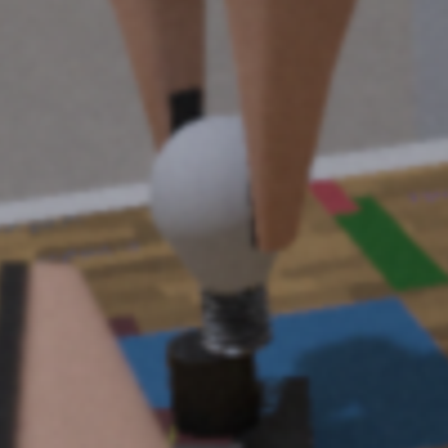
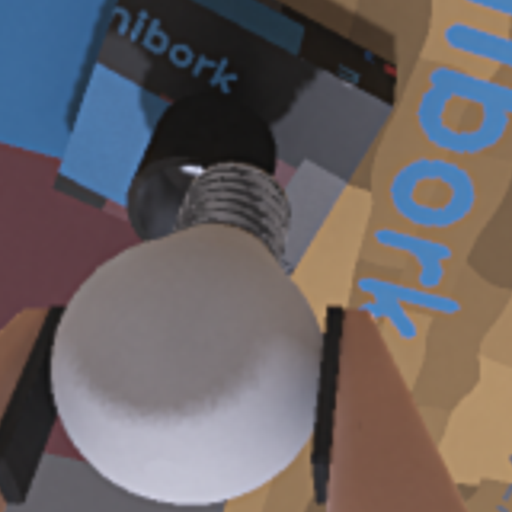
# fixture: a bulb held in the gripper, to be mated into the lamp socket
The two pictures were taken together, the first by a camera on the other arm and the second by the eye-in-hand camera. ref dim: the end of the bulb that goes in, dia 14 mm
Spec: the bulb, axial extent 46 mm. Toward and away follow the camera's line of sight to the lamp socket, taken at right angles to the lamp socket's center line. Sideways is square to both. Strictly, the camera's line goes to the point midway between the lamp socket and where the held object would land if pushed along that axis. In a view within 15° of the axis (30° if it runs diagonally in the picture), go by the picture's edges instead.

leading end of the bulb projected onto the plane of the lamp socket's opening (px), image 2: [241, 197]
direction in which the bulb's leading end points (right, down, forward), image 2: [0.03, -0.71, 0.70]
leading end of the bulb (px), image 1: [238, 342]
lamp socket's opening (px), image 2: [193, 215]
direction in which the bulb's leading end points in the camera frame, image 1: [0.11, 0.90, 0.42]
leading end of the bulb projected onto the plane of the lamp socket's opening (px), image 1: [239, 350]
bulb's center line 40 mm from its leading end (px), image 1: [220, 149]
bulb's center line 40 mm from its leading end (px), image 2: [177, 429]
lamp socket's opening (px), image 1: [209, 343]
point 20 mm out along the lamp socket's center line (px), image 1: [201, 250]
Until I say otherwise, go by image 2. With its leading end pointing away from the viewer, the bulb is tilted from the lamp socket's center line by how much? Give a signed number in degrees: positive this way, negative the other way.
-1
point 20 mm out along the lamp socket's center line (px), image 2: [161, 310]
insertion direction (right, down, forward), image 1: [0.10, 0.91, 0.41]
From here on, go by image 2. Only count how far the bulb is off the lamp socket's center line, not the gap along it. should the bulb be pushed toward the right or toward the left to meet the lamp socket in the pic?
toward the left
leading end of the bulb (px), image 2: [239, 204]
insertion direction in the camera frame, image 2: [0.03, -0.70, 0.71]
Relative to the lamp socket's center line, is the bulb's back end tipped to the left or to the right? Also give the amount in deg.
0°
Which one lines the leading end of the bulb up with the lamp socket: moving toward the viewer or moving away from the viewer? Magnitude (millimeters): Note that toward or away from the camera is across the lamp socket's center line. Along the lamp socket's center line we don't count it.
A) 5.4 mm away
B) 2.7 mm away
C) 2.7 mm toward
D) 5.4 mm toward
A
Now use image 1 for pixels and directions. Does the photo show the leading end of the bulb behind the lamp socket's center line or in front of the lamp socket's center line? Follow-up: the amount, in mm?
in front, 4.8 mm
